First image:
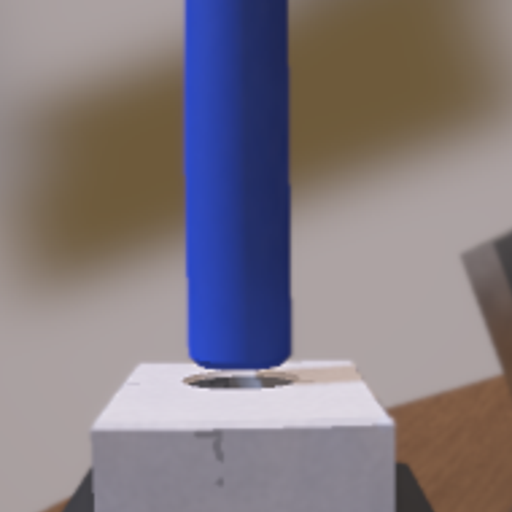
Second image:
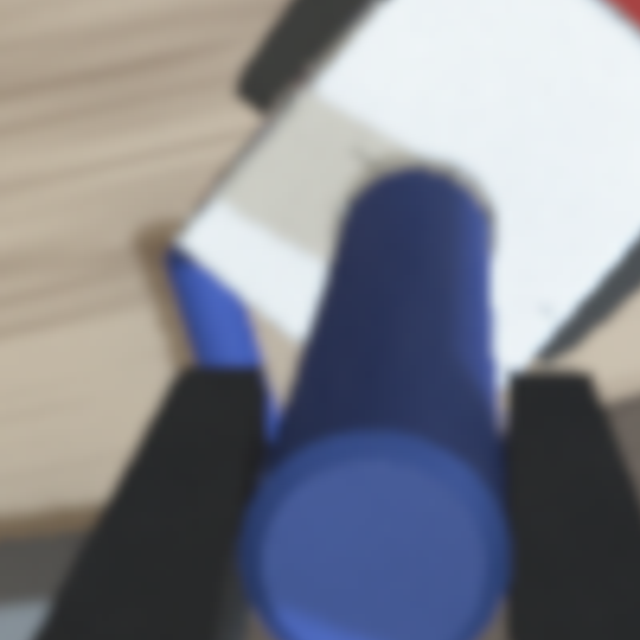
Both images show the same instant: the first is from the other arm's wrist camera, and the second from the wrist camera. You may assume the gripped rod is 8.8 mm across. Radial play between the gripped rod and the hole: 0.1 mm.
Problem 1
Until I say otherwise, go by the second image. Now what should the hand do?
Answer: It's lined up and straight, so push it straight in.
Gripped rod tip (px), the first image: (240, 364)
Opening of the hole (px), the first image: (241, 379)
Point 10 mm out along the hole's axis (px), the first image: (238, 261)
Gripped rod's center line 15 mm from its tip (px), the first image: (237, 186)
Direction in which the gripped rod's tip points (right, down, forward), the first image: [0.01, 1.00, 0.01]
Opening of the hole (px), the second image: (415, 232)
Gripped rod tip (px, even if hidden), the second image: (415, 238)
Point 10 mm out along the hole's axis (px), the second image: (411, 264)
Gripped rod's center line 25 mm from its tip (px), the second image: (404, 324)
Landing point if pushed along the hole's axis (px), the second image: (415, 234)
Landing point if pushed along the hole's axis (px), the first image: (240, 379)
